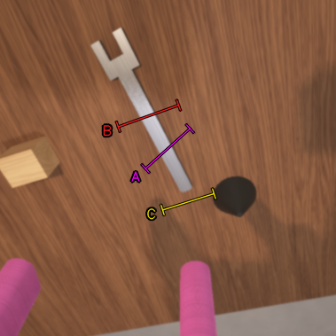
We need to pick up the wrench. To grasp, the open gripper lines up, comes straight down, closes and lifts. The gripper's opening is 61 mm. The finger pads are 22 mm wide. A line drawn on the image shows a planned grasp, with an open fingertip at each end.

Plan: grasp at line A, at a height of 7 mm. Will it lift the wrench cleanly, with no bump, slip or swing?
No
